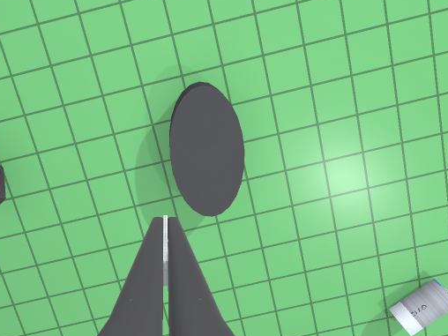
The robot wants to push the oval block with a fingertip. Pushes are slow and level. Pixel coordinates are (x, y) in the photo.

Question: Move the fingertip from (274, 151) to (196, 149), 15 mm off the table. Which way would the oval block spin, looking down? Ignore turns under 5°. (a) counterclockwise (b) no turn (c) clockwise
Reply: b
